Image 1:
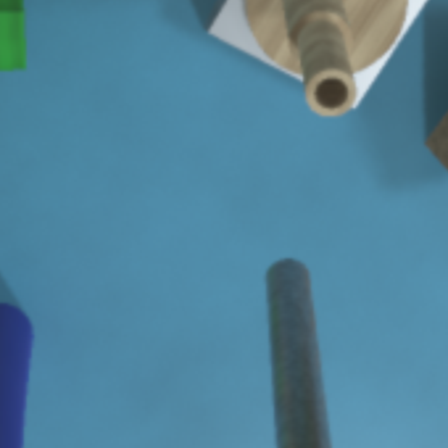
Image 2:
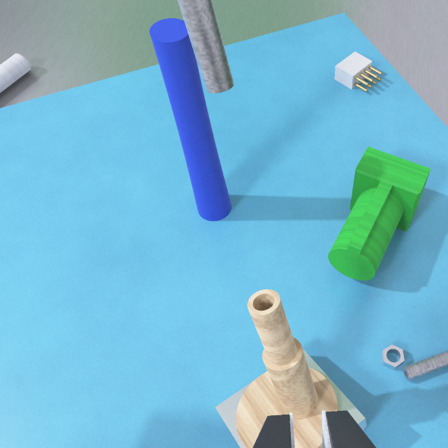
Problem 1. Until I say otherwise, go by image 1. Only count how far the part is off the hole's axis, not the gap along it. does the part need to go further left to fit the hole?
no
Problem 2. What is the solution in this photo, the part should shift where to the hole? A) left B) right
B
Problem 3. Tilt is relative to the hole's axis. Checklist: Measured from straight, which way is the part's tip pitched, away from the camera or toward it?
The tip is pitched 2° away from the camera.
